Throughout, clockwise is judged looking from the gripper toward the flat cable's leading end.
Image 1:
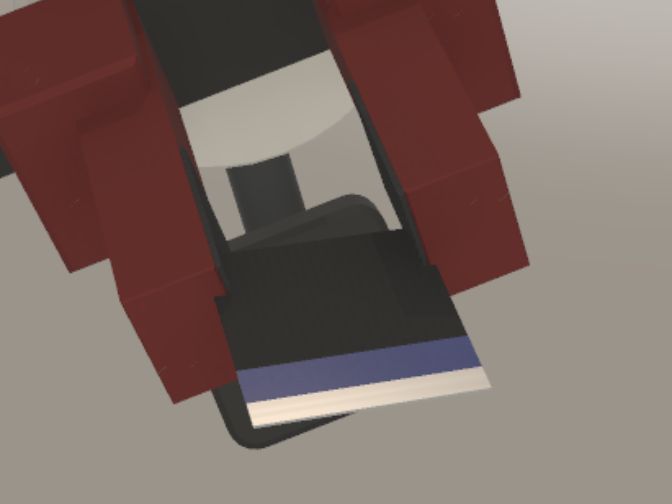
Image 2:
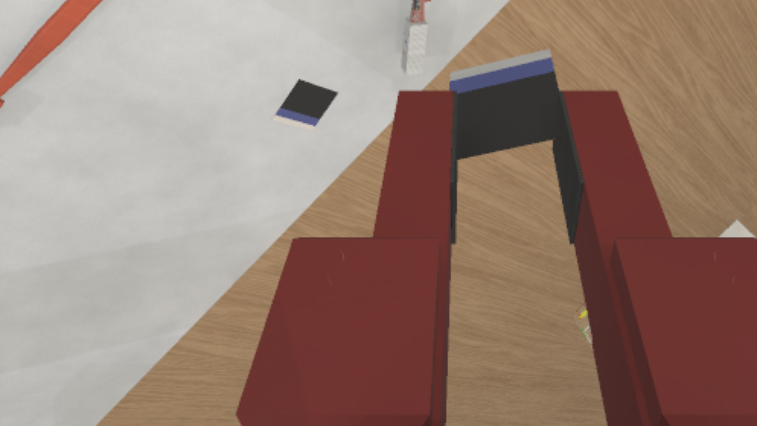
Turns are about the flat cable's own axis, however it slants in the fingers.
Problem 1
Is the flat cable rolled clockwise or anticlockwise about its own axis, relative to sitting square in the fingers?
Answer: Anticlockwise
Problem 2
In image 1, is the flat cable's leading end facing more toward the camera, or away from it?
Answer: Toward
